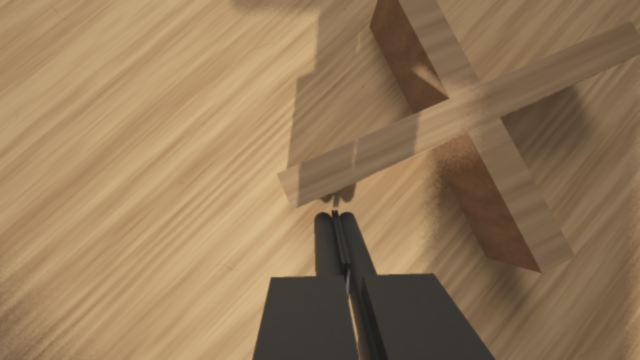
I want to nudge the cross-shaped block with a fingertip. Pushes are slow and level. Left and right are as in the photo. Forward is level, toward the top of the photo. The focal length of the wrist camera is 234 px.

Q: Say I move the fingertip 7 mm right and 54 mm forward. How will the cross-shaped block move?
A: It slides, and turns clockwise by about 25° (seen from above).

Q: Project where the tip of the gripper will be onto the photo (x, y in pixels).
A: (348, 108)

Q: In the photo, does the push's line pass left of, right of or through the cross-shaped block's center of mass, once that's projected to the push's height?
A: Left of it
